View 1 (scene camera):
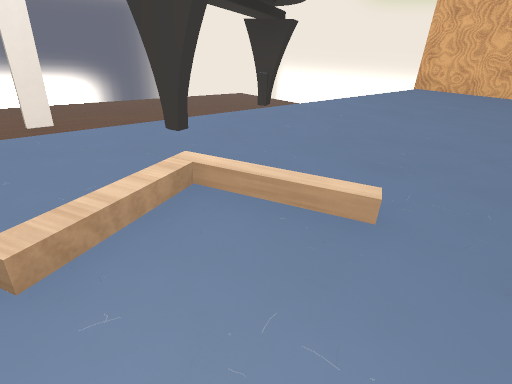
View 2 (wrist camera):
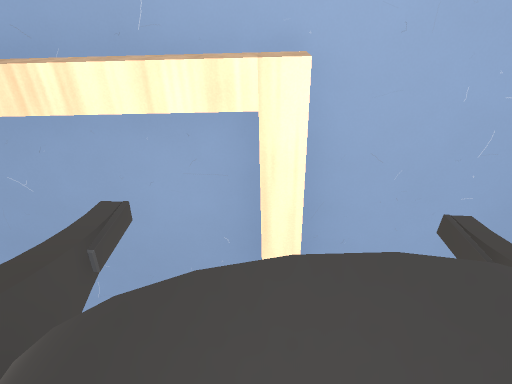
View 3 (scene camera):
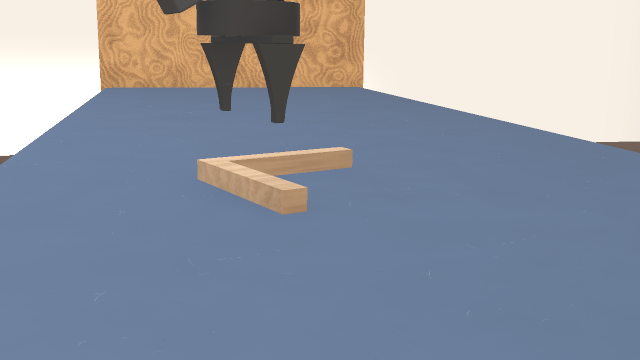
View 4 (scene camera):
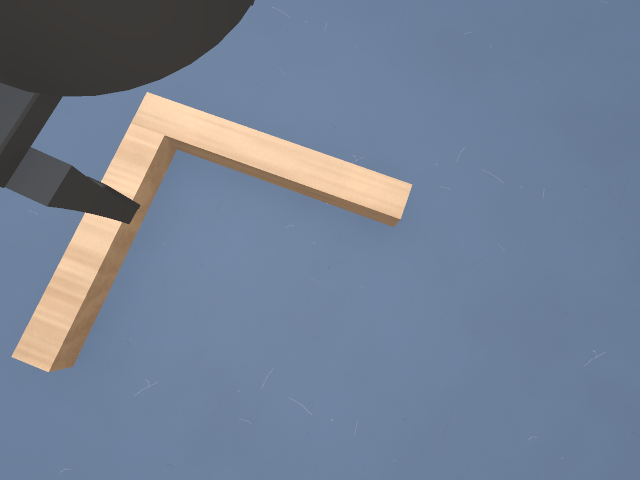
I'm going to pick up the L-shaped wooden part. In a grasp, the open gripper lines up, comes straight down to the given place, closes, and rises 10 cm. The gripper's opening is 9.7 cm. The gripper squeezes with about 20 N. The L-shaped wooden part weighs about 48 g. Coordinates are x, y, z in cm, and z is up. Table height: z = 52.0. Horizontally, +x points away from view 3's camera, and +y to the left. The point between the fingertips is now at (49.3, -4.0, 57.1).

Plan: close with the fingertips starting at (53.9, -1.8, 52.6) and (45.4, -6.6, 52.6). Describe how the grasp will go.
It's held firmly, and lifts cleanly.
